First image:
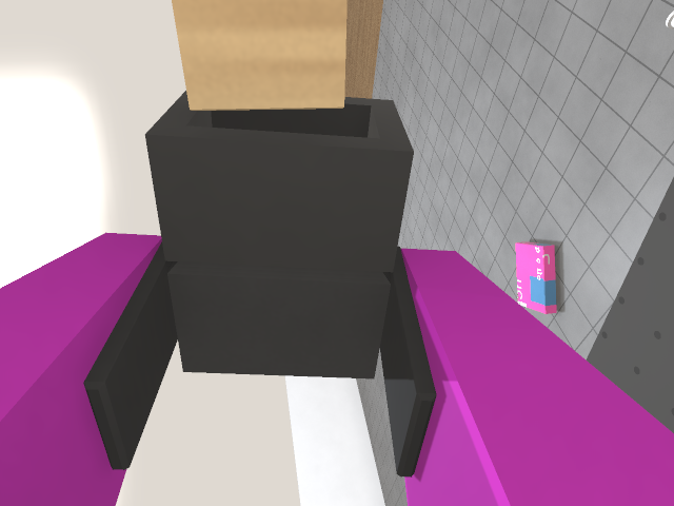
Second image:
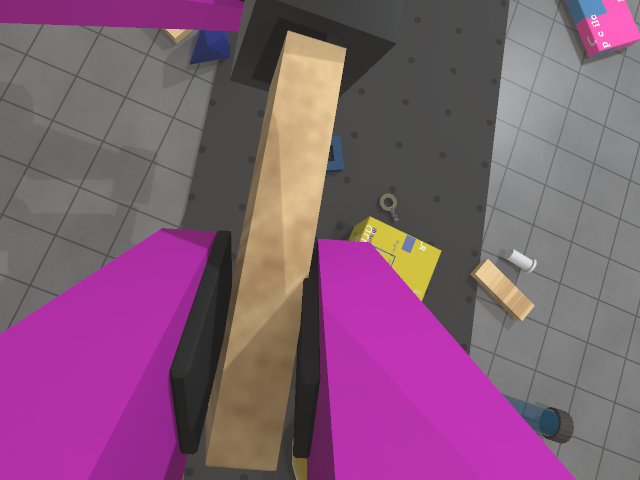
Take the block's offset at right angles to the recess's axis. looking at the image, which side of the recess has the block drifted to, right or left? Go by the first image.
left

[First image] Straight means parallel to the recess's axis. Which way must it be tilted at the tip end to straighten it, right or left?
left

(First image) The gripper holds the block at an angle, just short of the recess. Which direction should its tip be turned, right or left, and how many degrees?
Left, 3.4 degrees
